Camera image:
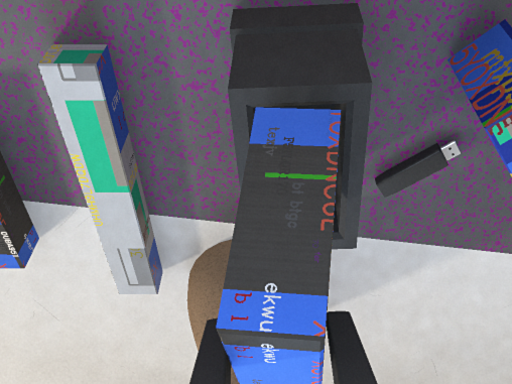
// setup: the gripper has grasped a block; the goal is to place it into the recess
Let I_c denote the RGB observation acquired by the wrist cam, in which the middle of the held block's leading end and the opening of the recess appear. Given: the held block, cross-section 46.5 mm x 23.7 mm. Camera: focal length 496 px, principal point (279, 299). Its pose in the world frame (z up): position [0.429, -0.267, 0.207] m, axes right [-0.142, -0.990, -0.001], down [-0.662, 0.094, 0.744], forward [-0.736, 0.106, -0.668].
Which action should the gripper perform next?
Swing the block's rear end 7.2° to the right and 14.5° nearer to the camera, pivoting on its leading end. Shift the block 10.5 mm further from the camera. Then push it straight in.
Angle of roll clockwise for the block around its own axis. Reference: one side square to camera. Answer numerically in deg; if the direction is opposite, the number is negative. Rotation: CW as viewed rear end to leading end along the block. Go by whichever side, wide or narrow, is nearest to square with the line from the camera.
-5.8
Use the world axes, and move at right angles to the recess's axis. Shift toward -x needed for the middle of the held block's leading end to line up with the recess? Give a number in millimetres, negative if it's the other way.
10.5
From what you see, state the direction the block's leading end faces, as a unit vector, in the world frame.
[0.24, -0.14, -0.96]
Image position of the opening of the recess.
(300, 179)
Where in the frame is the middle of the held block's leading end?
(300, 164)
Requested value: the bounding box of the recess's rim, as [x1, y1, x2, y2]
[253, 106, 347, 238]
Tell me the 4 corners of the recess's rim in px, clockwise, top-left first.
(253, 110), (347, 106), (339, 235), (264, 238)
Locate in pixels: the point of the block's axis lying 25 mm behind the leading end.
(292, 229)
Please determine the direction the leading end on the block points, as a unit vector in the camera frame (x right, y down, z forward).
[0.11, -0.89, 0.45]
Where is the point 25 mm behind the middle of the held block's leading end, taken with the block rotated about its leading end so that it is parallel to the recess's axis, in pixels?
(302, 214)
